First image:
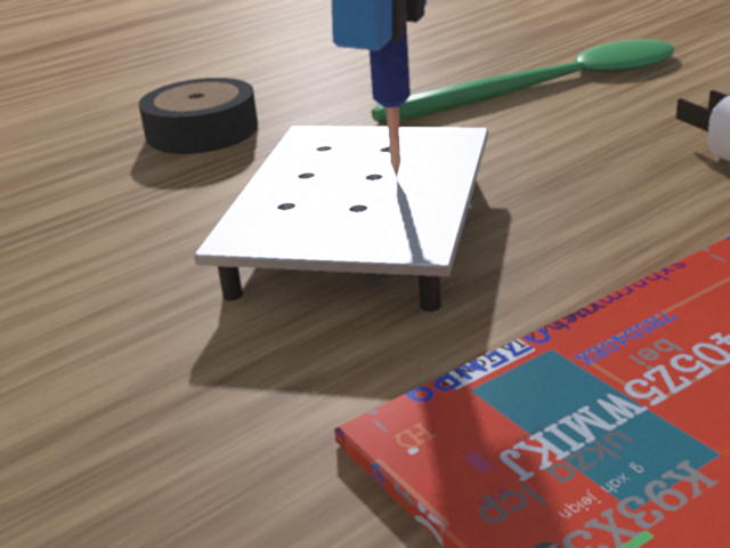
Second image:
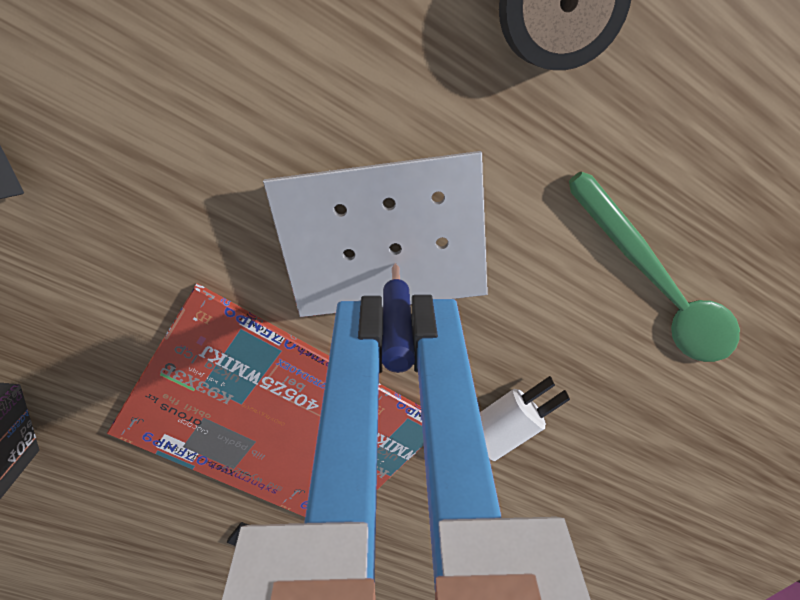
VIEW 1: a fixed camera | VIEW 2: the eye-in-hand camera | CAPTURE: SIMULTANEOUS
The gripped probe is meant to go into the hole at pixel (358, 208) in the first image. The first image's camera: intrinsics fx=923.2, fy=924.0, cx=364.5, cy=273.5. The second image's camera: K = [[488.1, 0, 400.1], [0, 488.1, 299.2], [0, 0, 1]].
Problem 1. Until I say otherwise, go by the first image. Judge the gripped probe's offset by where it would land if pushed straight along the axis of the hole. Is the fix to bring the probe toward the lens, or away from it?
Toward the lens, 16 mm.

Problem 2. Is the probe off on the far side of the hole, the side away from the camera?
Yes

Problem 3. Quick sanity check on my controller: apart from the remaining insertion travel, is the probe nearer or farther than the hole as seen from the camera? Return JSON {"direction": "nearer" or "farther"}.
{"direction": "farther"}

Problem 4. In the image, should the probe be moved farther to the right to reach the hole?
No
